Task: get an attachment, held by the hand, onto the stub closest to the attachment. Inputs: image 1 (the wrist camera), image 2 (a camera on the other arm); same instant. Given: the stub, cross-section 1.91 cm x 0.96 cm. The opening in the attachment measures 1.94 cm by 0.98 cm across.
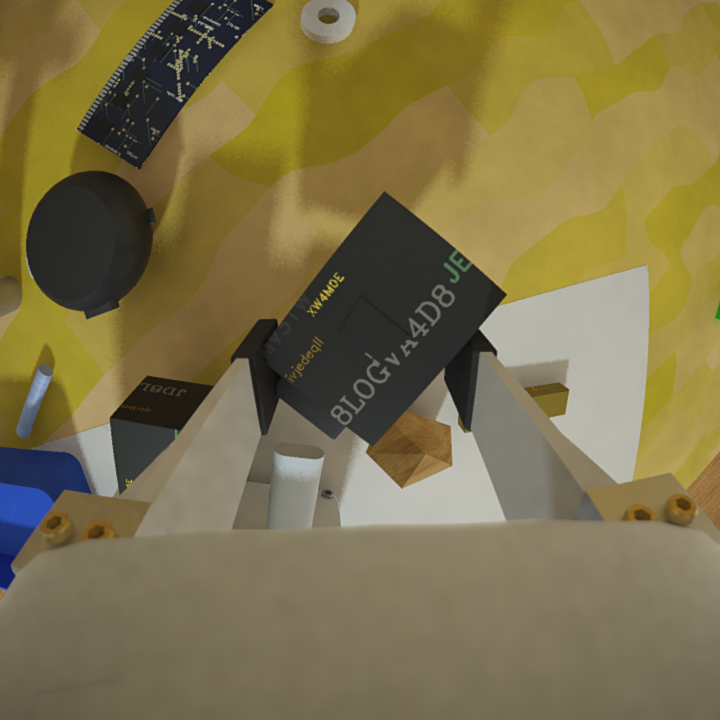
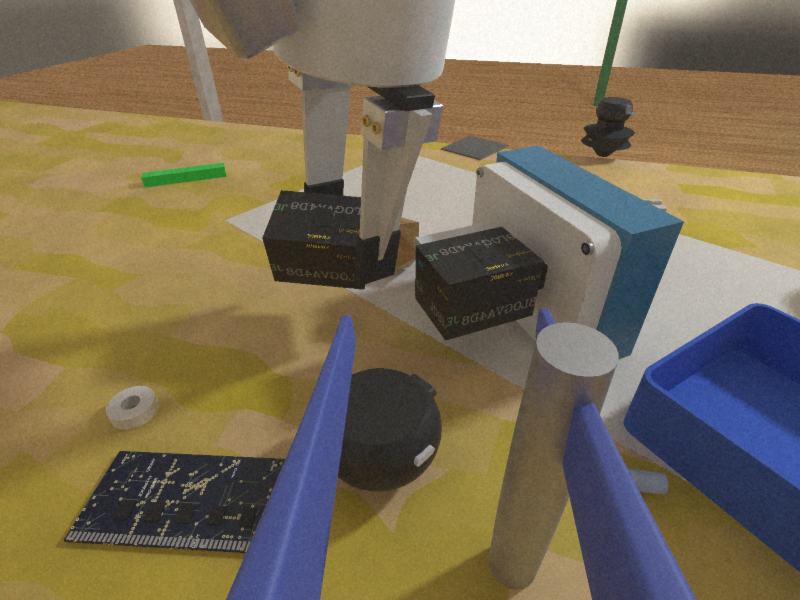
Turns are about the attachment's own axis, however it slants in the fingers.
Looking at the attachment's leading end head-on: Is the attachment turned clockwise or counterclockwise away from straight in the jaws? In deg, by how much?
Counterclockwise, 7 degrees

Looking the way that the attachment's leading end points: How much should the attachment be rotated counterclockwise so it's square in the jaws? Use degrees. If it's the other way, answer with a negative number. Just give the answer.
+7
